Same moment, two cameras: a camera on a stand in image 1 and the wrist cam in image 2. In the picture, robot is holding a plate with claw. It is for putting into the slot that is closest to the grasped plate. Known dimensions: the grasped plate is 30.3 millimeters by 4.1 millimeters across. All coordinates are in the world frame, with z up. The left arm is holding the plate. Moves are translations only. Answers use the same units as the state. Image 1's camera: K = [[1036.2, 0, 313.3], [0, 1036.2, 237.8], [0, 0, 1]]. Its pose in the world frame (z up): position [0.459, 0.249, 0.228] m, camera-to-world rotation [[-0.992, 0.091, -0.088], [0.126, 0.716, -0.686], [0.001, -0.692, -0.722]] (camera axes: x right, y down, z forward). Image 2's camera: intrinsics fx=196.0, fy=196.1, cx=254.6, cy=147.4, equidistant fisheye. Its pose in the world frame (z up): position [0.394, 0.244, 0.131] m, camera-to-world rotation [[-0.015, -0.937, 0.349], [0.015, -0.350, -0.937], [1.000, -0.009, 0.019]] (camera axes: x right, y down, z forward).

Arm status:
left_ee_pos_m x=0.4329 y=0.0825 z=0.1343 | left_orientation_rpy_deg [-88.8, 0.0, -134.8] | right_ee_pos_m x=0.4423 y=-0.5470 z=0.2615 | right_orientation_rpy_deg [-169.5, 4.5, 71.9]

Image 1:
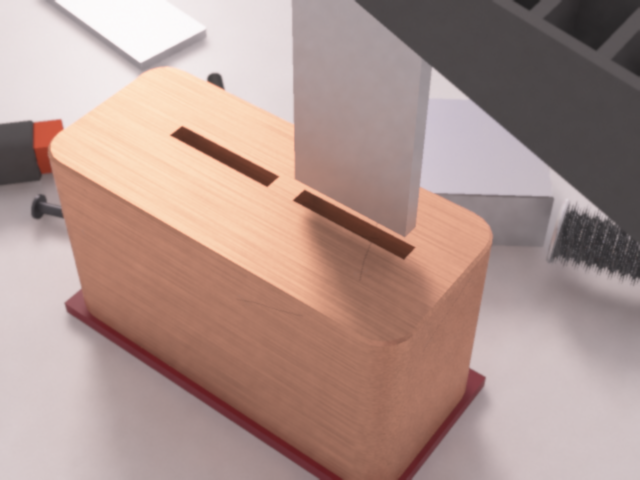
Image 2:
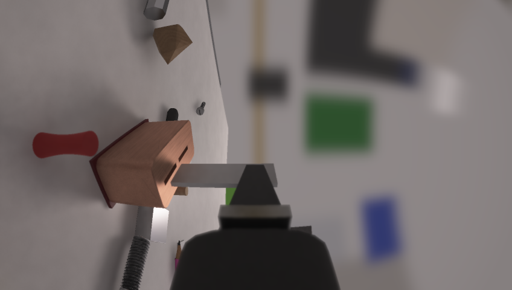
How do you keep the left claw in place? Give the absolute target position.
x=0.4329 y=0.0825 z=0.1343
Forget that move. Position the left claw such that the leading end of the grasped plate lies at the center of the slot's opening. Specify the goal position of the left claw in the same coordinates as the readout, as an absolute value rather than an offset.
x=0.4332 y=0.0838 z=0.1292
